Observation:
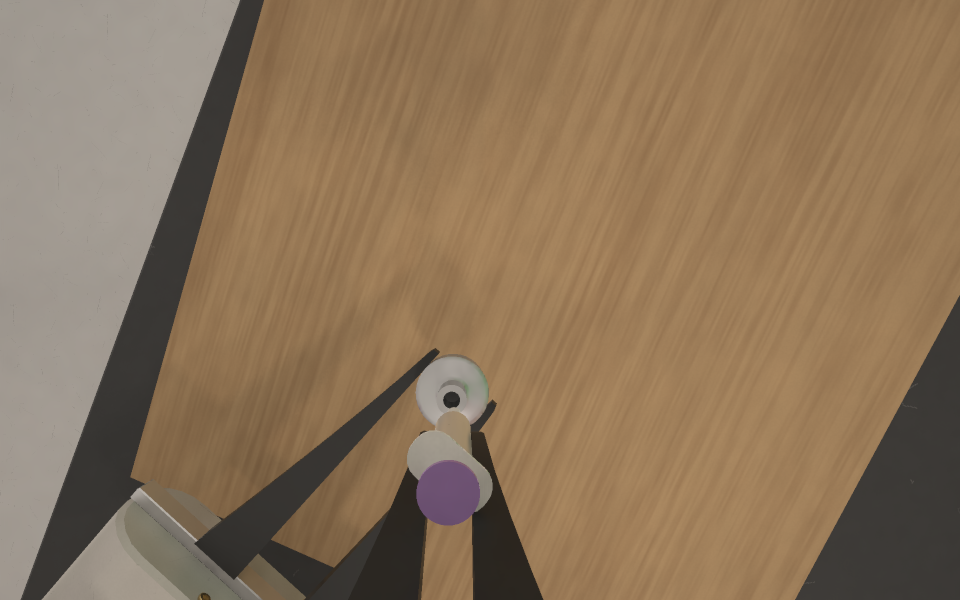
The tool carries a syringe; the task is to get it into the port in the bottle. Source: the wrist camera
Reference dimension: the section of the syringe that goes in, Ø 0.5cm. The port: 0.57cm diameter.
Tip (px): (454, 414)
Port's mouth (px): (451, 400)
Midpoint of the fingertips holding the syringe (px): (452, 438)
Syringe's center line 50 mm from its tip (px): (451, 448)
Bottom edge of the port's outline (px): (451, 408)
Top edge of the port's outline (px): (451, 391)
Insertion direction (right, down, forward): [-0.03, 0.04, 1.00]
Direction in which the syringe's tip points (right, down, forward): [-0.03, 0.01, 1.00]
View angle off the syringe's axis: 9°

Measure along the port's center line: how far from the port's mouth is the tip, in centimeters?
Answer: Unclear from nearly end-on: roughly 1.60 to 4.10 cm. A side view would settle it.
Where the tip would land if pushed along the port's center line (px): (454, 404)
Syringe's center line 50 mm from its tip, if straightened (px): (452, 440)

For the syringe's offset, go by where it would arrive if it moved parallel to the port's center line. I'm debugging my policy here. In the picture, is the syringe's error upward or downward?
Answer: Downward

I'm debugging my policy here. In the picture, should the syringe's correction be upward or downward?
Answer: Upward

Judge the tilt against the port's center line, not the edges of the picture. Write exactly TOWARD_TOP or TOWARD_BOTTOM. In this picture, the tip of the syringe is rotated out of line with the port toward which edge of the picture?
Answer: TOWARD_TOP

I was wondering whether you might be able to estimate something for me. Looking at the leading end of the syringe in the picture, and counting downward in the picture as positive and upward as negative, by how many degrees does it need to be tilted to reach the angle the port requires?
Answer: +2°

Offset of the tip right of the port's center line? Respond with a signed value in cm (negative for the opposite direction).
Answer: 0.10

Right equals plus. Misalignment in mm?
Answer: 1.0 mm

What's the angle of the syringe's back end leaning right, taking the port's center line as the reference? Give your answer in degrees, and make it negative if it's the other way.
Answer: 0
